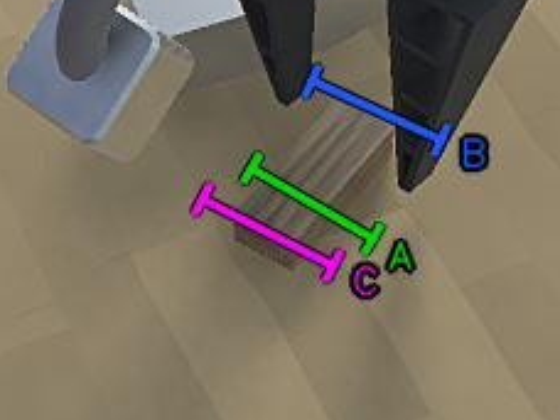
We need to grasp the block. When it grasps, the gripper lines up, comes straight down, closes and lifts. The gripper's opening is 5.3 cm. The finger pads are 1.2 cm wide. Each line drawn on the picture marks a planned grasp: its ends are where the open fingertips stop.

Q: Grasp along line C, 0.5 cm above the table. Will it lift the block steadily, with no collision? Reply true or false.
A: true
